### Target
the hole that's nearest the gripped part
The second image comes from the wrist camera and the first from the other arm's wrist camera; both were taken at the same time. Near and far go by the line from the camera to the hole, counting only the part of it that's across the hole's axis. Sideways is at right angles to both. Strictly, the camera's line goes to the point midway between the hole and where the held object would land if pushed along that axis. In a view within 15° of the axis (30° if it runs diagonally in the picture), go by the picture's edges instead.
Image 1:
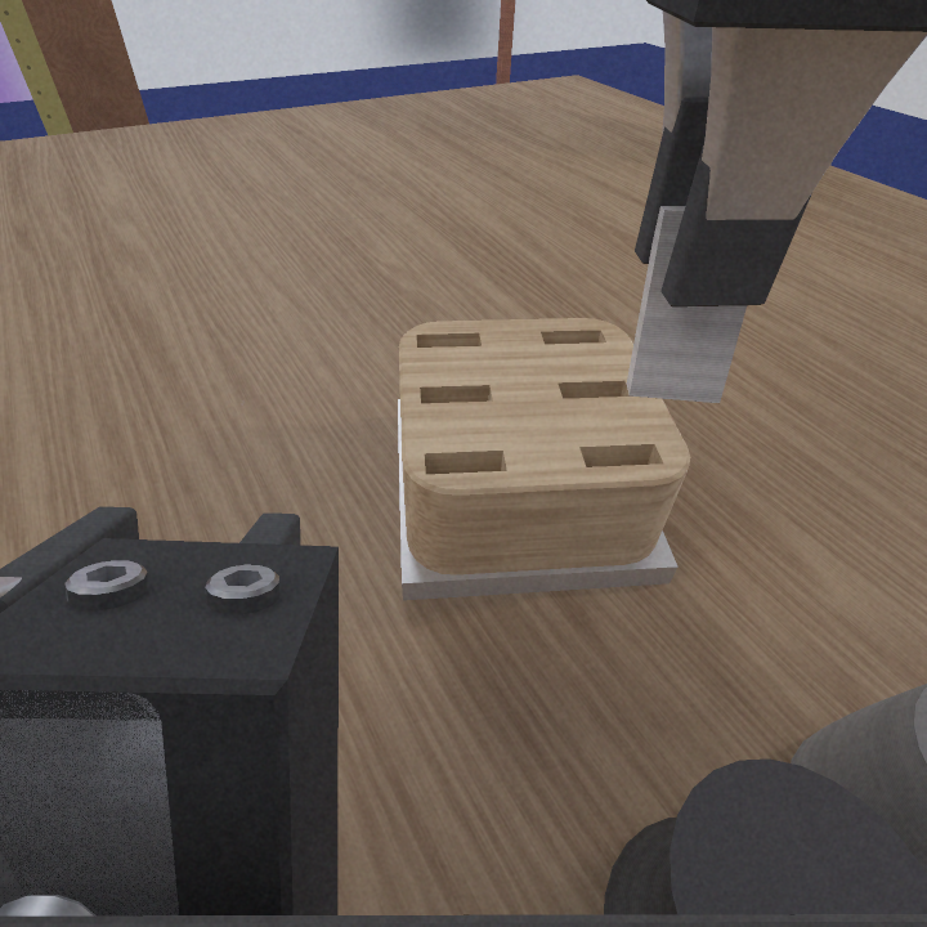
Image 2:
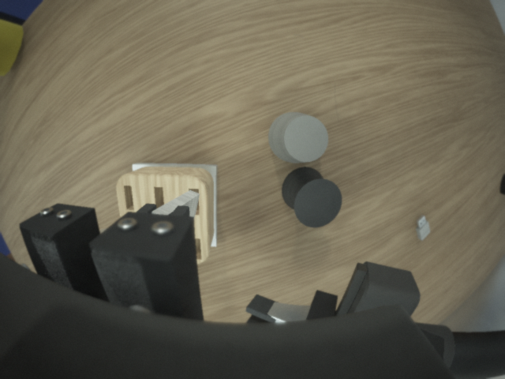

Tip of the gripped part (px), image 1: (671, 393)
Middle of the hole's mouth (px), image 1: (621, 455)
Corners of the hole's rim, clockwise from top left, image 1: (579, 447), (654, 443), (663, 463), (586, 467)
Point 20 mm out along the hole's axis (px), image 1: (642, 386)
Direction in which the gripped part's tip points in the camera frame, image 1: [-0.02, 0.85, 0.53]
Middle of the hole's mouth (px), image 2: (194, 202)
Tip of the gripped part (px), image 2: (191, 206)
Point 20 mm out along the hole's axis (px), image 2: (186, 213)
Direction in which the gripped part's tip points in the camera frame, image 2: [0.17, -0.24, 0.95]
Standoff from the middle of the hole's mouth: 20.8 mm
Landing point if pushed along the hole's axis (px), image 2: (199, 195)
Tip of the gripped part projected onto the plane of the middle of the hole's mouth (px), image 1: (646, 465)
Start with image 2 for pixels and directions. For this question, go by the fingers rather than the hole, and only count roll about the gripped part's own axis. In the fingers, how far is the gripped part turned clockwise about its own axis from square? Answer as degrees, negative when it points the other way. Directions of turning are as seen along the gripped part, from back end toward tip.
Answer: 14
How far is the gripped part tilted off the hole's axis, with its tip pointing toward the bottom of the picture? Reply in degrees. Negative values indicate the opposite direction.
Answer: 2
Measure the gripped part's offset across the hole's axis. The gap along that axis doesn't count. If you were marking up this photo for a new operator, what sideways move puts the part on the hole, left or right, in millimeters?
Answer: Left, 4.0 mm
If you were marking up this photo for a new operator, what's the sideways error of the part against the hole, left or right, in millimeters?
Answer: Right, 4.0 mm
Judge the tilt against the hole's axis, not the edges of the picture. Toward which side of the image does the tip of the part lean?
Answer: Right
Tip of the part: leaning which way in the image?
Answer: Right
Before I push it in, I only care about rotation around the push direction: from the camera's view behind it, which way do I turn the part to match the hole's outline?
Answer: Counterclockwise
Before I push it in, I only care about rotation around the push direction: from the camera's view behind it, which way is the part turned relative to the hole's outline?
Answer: Clockwise
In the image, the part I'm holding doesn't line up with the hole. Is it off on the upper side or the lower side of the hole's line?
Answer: upper
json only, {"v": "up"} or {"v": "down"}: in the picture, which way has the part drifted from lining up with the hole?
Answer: {"v": "up"}
